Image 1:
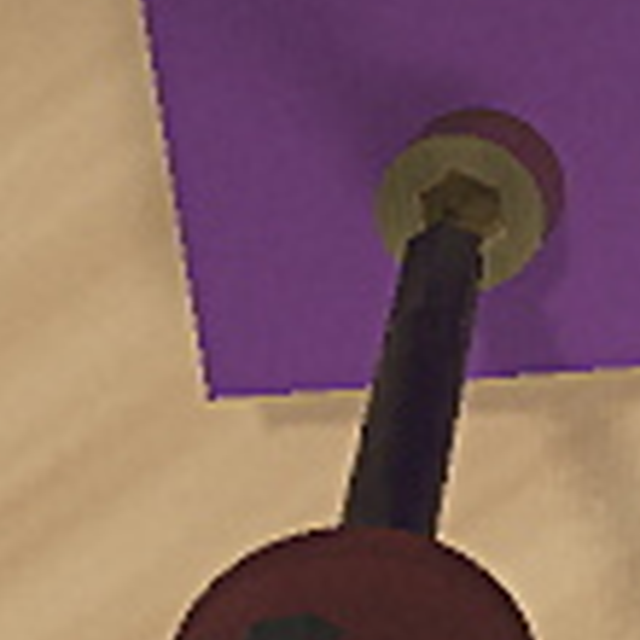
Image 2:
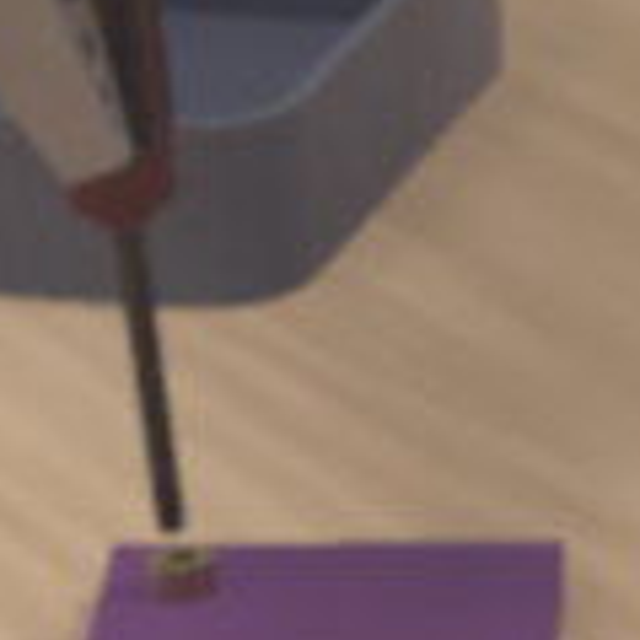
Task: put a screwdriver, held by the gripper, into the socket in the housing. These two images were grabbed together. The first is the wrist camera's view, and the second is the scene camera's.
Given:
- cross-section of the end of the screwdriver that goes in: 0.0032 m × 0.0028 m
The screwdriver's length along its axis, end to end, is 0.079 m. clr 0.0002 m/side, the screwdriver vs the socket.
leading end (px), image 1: (445, 254)
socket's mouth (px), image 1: (459, 213)
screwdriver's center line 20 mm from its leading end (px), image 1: (404, 451)
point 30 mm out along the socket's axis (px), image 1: (240, 488)
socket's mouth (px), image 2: (181, 556)
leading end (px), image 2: (171, 529)
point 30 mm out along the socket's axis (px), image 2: (164, 275)
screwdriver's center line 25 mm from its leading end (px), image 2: (140, 313)
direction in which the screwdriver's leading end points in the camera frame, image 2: [0.09, 0.80, 0.60]
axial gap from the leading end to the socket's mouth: 2.9 mm
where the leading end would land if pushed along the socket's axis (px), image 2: (173, 556)
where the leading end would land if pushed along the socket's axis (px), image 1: (463, 231)
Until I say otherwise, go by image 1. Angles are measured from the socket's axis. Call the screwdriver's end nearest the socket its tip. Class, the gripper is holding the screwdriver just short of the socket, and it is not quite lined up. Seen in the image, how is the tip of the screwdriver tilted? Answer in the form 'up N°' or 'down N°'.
up 3°
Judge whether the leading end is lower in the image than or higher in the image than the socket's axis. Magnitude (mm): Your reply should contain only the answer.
0.8 mm lower
